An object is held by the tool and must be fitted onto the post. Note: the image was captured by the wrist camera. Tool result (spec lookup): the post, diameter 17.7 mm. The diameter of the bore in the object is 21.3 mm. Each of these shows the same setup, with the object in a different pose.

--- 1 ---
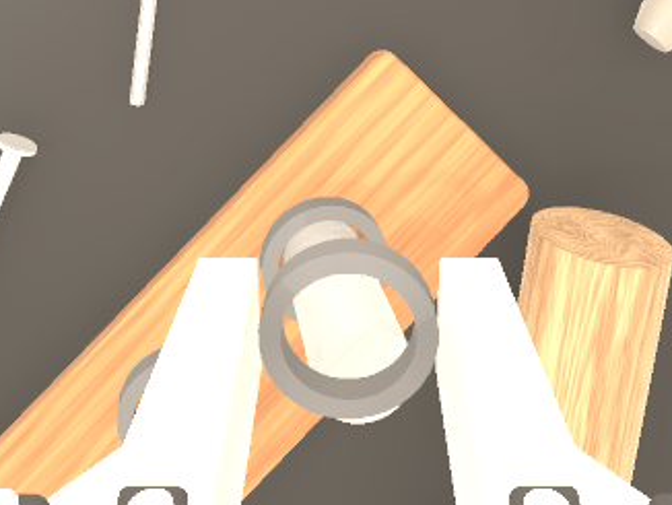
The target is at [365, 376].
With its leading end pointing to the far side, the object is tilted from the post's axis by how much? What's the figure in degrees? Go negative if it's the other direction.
4

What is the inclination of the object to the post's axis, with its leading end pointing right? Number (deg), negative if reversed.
11

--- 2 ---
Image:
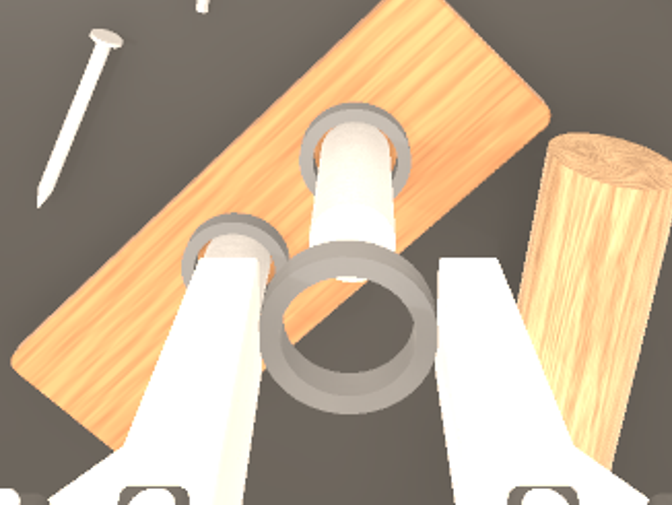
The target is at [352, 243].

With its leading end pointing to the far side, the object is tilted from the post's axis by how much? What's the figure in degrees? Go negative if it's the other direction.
0

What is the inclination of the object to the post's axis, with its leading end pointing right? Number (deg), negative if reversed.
0

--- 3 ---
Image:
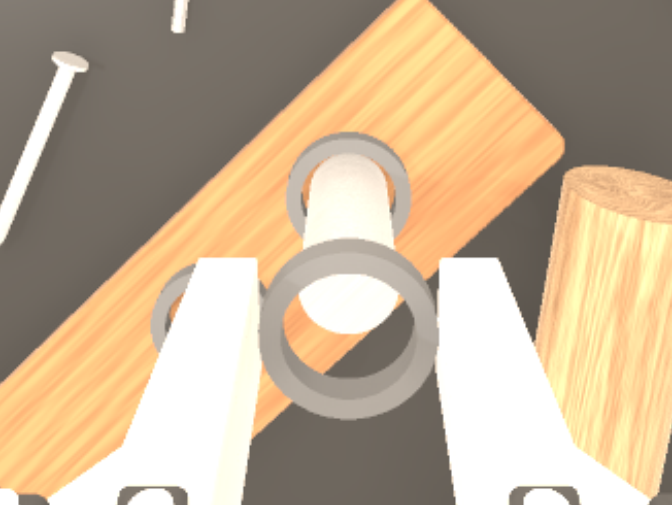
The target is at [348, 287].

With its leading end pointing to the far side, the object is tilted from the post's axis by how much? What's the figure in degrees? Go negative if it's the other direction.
0

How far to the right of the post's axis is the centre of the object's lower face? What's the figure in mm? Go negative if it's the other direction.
0.0

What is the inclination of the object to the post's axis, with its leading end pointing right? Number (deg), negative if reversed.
0

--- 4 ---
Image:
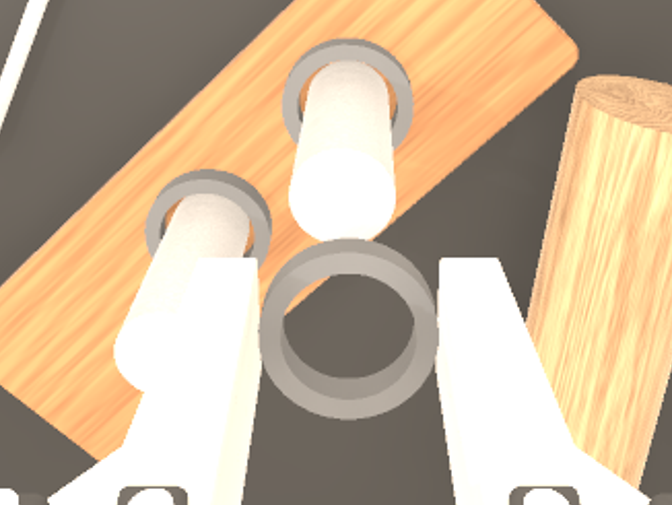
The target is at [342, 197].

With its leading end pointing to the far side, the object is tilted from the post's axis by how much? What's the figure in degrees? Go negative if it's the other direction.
6

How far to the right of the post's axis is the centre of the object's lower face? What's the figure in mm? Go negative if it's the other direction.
1.9

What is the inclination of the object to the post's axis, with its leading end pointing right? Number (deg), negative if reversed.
-1

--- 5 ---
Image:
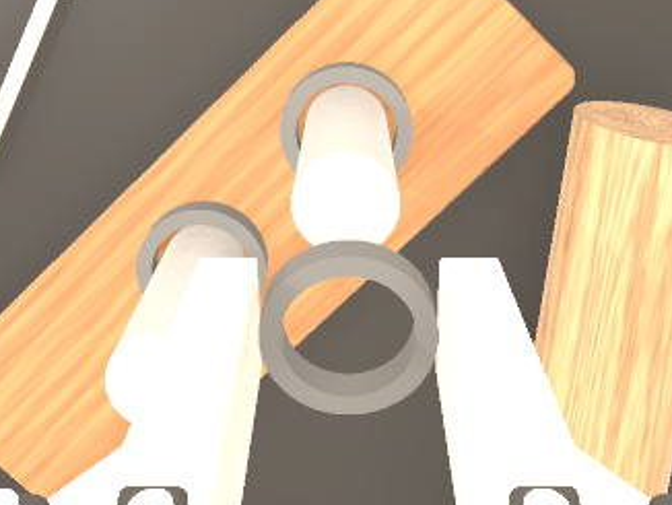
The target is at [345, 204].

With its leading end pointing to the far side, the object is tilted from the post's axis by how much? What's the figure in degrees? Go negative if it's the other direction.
-5

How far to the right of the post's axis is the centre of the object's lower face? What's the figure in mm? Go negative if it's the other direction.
0.5

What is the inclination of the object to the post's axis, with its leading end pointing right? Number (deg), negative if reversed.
0

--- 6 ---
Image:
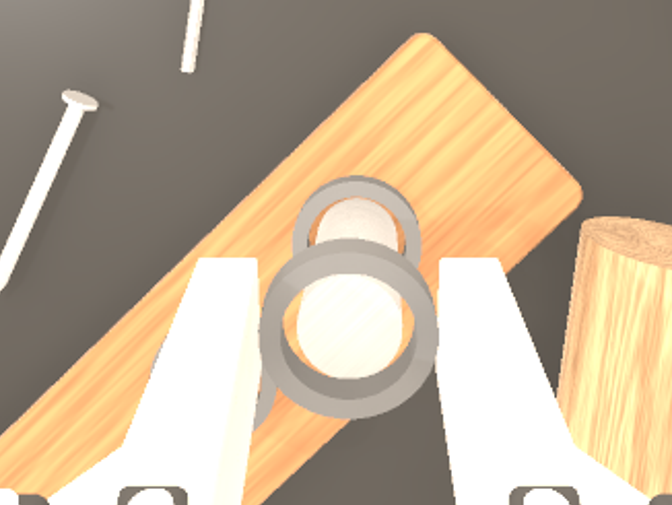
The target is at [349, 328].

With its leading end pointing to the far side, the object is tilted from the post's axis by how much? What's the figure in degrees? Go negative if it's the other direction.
-6

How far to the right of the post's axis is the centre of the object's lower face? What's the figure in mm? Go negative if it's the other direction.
-0.3

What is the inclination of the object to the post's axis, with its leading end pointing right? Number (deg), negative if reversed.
-3

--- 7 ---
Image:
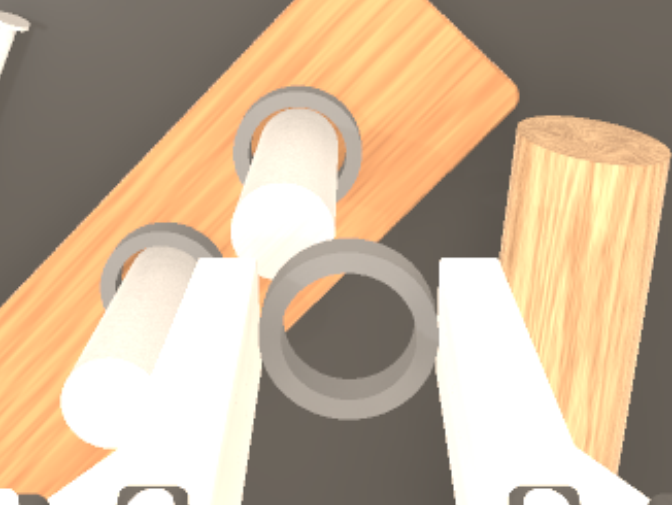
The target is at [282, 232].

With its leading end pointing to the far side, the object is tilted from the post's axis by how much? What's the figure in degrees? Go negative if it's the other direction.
0

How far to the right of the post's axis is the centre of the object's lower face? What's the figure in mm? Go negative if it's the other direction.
12.2

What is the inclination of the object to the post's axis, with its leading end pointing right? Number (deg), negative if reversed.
1
